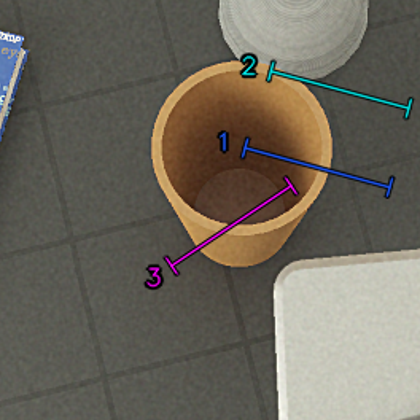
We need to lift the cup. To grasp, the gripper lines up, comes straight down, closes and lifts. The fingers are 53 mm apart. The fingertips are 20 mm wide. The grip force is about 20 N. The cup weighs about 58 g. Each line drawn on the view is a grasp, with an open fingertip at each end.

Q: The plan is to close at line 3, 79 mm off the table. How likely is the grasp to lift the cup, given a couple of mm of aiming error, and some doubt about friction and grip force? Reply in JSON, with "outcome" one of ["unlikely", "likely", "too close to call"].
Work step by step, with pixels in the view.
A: Open fingertips: (171, 265) and (291, 185)
Way in: a finger hits the cup at (309, 188).
Answer: {"outcome": "unlikely"}
